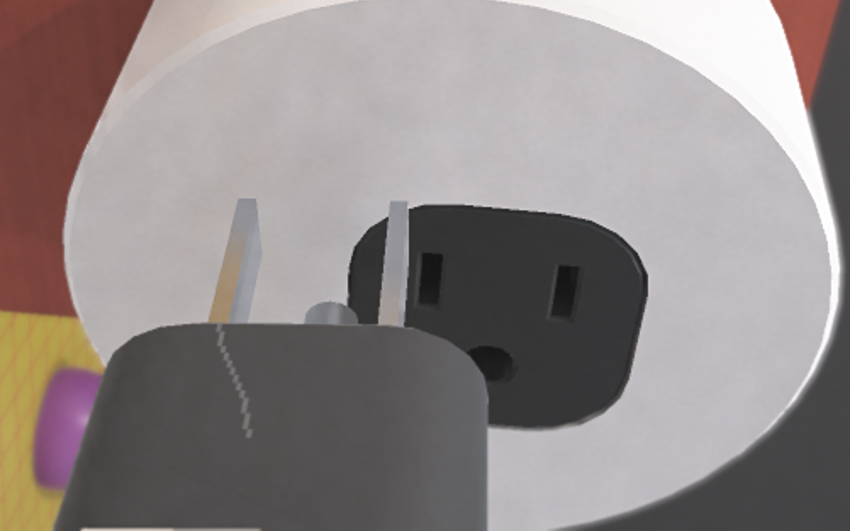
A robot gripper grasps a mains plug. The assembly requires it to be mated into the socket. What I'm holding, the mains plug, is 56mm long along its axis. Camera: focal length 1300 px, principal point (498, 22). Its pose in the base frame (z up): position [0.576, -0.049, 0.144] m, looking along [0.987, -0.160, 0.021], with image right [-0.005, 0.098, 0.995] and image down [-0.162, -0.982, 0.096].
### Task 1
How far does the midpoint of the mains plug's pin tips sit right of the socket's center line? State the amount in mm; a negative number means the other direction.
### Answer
-15.5

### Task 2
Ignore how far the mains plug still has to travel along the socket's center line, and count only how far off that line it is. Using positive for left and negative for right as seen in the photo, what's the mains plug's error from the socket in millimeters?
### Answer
+15.5 mm

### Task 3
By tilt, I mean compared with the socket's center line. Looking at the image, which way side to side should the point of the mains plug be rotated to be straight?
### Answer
Right

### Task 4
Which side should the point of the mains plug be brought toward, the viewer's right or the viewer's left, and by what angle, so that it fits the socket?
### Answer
The viewer's right, 2°

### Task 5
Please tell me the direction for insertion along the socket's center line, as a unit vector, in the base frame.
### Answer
[0.90, 0.43, 0.00]
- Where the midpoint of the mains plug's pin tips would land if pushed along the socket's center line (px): (336, 227)

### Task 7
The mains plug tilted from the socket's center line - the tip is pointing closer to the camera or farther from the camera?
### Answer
Farther
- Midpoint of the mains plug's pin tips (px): (328, 268)
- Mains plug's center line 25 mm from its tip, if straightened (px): (278, 520)
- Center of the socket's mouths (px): (492, 325)

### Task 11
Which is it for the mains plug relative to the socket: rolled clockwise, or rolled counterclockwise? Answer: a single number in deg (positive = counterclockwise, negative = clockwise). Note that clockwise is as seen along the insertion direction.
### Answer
4

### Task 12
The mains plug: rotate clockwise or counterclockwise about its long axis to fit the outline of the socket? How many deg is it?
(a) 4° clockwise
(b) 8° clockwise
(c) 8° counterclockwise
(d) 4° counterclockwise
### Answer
a

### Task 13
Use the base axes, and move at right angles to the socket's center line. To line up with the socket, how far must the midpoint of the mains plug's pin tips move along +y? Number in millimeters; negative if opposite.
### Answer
-9.9

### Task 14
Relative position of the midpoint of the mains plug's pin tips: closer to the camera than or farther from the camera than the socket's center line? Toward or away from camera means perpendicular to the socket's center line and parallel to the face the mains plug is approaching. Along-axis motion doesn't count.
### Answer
Closer

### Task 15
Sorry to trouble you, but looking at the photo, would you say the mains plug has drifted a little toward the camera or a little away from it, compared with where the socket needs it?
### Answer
toward

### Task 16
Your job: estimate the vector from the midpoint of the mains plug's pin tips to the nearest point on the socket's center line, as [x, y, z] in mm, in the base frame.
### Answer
[4.7, -9.9, 15.2]
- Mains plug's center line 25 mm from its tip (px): (291, 516)
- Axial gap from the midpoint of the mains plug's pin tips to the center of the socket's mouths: 5.2 mm
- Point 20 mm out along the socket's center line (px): (483, 508)
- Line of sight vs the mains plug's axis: 44°
